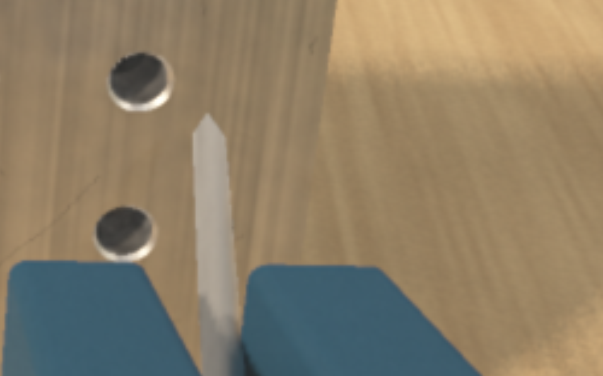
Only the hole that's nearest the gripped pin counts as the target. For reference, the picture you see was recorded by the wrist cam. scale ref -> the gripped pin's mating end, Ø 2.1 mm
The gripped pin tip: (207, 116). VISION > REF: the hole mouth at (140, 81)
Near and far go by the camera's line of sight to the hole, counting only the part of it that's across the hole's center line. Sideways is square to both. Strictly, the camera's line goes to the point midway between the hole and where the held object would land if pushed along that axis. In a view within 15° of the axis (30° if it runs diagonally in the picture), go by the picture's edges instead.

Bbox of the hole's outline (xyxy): [111, 55, 169, 107]
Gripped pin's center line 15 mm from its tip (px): (215, 239)
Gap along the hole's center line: 6.3 mm
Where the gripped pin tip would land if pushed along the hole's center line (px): (174, 71)
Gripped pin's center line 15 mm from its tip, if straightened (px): (307, 249)
